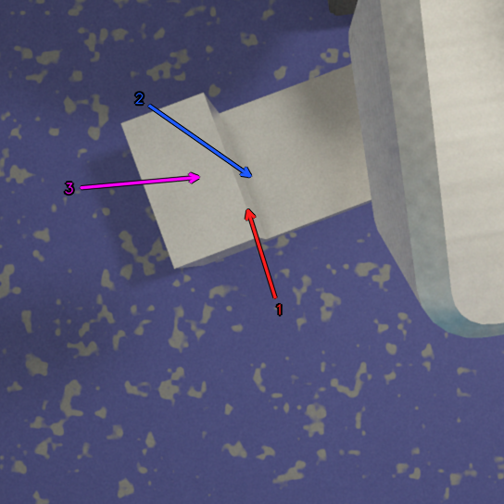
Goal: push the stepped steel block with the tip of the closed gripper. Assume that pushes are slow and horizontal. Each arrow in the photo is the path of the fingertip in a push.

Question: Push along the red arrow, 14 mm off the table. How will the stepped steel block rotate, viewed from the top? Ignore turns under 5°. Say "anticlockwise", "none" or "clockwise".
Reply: clockwise
